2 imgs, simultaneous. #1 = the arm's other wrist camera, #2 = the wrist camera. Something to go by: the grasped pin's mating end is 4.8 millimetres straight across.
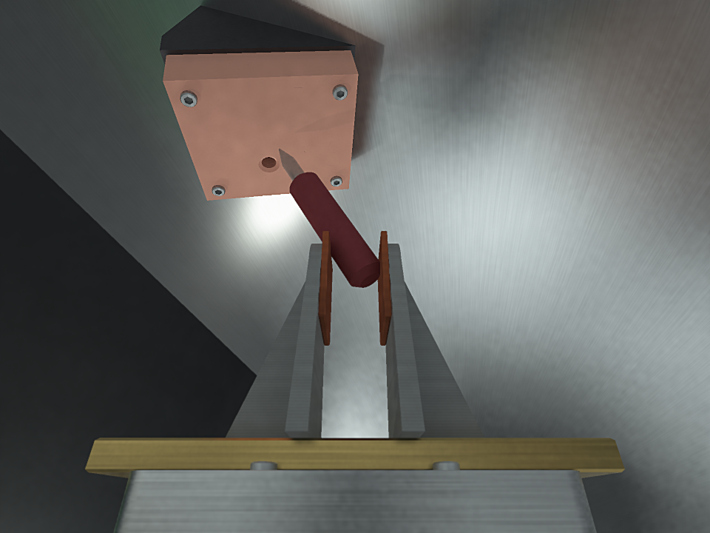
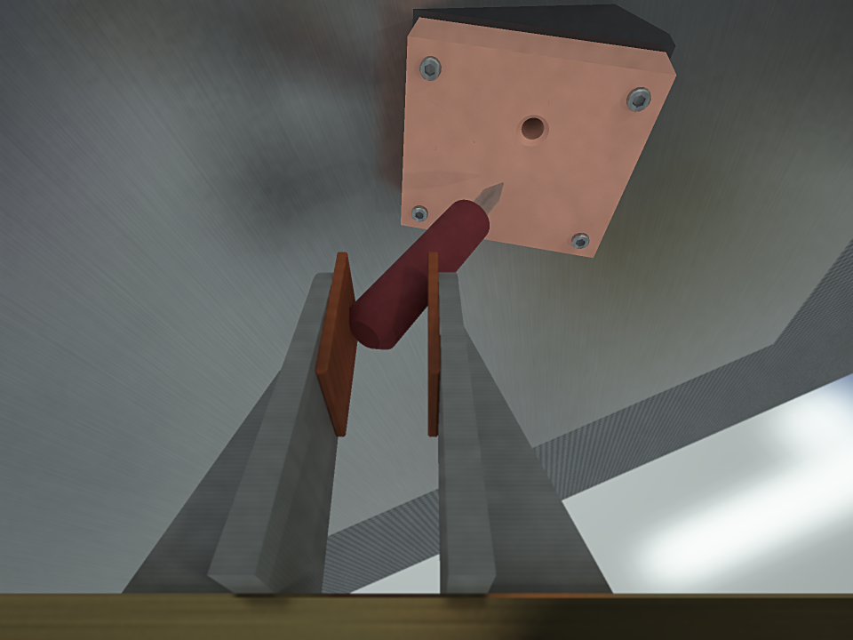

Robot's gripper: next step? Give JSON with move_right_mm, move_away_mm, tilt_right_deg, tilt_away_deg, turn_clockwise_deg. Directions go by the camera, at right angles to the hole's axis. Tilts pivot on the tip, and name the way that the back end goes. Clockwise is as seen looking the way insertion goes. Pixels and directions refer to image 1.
{"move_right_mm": -4.1, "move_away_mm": 11.6, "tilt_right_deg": -20, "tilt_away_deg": 1, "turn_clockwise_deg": 0}
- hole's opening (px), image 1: (269, 164)
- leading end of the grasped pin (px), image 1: (279, 149)
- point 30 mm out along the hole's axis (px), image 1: (274, 229)
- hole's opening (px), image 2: (532, 131)
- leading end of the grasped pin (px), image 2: (502, 183)
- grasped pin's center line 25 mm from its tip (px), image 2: (454, 236)
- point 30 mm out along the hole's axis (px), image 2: (528, 203)
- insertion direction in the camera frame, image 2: [0.18, -0.73, 0.66]
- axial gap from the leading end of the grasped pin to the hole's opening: 0.0055 m
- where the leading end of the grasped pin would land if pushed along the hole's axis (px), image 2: (504, 171)
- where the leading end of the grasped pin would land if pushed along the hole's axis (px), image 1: (278, 138)
